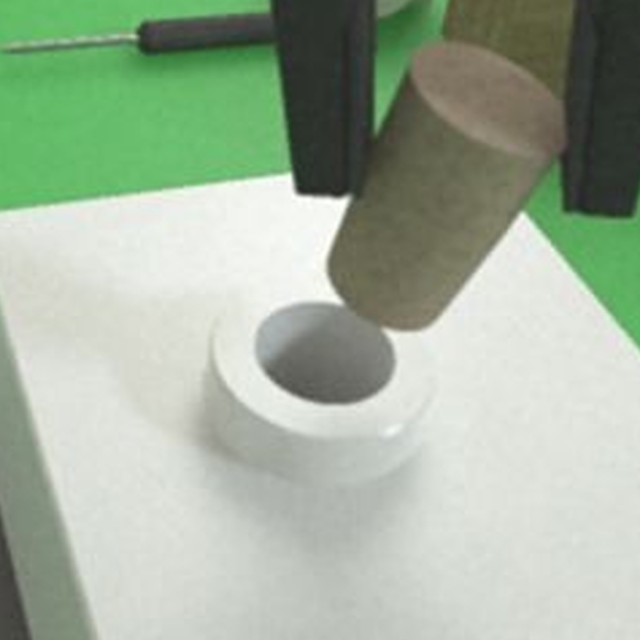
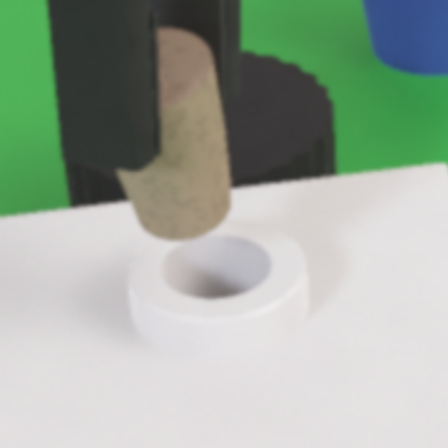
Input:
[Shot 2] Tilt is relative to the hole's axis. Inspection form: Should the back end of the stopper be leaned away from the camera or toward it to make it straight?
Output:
The back end should be leaned 11° away from the camera.
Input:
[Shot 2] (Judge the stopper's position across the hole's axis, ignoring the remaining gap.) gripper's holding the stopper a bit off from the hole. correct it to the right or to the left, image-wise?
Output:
to the right
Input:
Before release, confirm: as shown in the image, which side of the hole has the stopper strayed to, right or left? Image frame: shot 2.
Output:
Left
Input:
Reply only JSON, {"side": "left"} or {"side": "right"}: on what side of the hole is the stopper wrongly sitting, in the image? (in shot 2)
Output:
{"side": "left"}
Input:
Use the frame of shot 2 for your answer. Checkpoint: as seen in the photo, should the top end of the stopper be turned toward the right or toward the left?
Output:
right
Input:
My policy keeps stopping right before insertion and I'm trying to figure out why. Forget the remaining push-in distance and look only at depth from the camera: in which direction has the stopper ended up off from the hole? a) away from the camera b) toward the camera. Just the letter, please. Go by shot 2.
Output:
b
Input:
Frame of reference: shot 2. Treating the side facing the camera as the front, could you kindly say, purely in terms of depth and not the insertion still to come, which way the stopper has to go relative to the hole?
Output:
Toward the back
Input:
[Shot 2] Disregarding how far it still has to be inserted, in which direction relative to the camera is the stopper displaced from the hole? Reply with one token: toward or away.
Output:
toward
